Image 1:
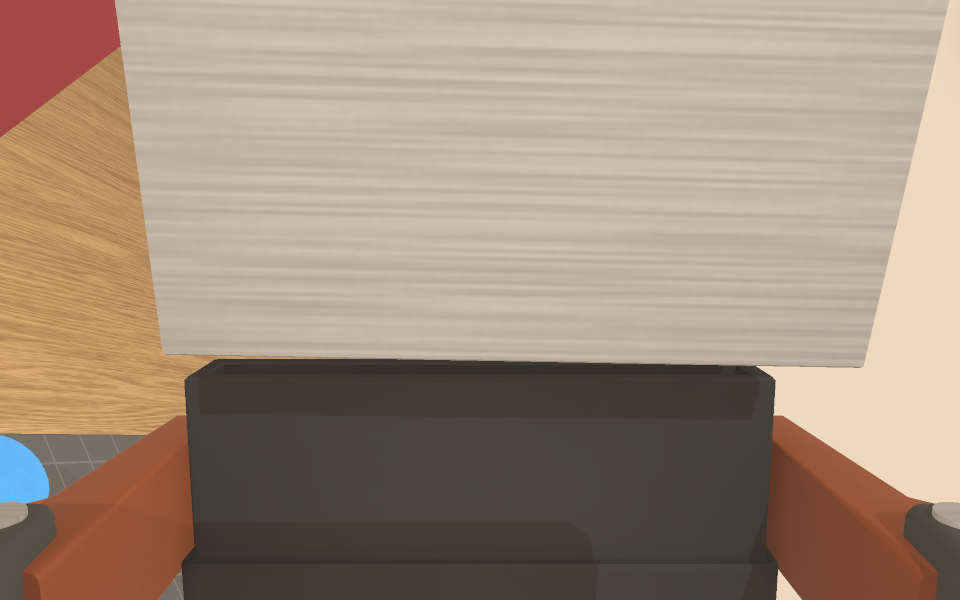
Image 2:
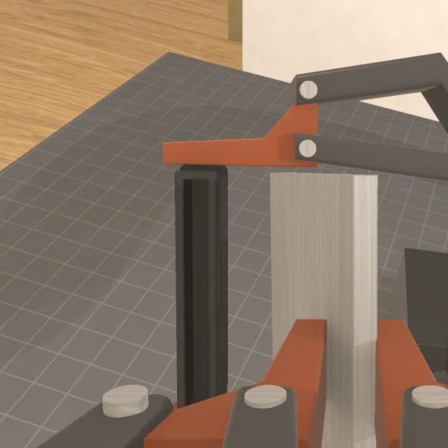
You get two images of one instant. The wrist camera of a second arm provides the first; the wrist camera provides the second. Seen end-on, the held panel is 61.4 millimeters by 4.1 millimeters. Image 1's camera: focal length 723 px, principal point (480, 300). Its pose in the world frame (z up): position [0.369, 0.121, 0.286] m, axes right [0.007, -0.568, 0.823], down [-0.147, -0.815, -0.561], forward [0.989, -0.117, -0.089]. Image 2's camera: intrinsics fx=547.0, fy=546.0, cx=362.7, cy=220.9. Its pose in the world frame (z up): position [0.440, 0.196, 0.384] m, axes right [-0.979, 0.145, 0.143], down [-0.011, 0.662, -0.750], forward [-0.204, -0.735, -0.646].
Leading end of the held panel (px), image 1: (515, 352)
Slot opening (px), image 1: (480, 367)
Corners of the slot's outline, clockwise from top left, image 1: (206, 373), (223, 362), (736, 362), (753, 373)
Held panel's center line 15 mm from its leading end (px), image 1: (524, 188)
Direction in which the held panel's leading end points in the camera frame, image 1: [-0.03, 0.94, 0.35]
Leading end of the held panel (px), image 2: (279, 298)
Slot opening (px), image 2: (196, 307)
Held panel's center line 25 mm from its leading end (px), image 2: (311, 325)
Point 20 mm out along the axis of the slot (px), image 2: (187, 332)
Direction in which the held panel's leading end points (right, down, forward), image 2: [-0.40, -0.09, 0.91]
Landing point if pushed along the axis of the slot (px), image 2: (278, 292)
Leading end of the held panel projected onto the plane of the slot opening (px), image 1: (515, 420)
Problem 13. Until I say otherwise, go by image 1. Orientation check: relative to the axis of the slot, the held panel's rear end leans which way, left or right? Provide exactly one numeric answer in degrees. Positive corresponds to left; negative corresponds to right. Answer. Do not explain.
-1.9
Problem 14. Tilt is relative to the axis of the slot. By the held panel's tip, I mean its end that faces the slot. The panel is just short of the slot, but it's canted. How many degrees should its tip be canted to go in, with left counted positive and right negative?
-1.9°
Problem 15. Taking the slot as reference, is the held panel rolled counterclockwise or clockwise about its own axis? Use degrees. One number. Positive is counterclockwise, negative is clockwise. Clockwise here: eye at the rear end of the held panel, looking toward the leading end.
1.2
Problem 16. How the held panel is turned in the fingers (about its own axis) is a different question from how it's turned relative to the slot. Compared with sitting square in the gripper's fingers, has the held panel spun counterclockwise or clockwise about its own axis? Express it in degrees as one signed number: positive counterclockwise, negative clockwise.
0.5
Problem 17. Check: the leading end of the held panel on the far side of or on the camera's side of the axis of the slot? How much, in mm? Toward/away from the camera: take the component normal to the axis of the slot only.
20.0 mm to the camera's side
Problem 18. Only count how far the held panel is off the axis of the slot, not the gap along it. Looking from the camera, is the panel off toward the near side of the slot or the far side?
Near side
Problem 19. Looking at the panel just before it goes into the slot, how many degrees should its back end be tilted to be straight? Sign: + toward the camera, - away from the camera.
-11.8°
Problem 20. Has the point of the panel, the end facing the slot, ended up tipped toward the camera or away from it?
Away from it
